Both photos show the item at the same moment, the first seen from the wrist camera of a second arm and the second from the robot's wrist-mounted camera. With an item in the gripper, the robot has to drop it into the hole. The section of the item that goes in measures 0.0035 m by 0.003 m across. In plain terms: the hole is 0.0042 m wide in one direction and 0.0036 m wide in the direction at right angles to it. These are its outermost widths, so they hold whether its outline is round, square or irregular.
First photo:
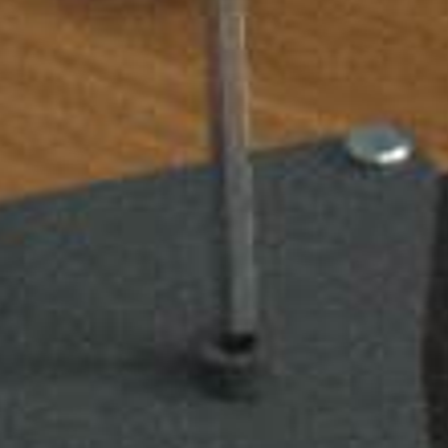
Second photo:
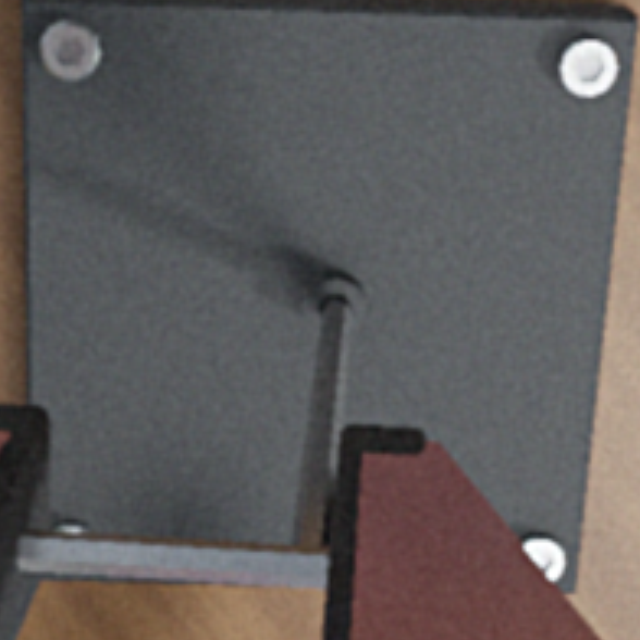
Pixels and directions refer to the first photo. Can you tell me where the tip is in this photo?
[237, 324]
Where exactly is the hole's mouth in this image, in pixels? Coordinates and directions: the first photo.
[234, 341]
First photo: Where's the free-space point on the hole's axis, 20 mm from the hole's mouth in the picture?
[244, 150]
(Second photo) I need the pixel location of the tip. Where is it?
[337, 313]
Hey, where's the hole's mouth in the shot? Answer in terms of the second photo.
[335, 309]
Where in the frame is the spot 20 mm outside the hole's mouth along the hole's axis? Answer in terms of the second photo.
[344, 366]
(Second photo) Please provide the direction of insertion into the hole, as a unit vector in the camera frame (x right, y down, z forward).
[-0.01, -0.39, 0.92]
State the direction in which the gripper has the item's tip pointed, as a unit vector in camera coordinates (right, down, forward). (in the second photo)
[0.07, -0.39, 0.92]
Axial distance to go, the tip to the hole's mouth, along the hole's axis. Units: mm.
1.8 mm
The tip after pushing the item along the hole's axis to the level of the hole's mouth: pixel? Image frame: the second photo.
[336, 308]
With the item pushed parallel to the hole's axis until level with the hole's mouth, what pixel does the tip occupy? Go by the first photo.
[236, 340]
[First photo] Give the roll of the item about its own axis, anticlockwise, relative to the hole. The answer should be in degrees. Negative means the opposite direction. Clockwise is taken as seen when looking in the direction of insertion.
0
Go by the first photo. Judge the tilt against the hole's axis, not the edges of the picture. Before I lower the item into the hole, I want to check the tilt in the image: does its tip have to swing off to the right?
No
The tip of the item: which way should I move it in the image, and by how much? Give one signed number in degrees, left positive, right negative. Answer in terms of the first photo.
4°
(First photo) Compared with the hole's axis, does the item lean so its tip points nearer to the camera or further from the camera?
further
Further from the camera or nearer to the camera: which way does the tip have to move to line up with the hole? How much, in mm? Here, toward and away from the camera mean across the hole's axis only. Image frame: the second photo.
further, 0.1 mm
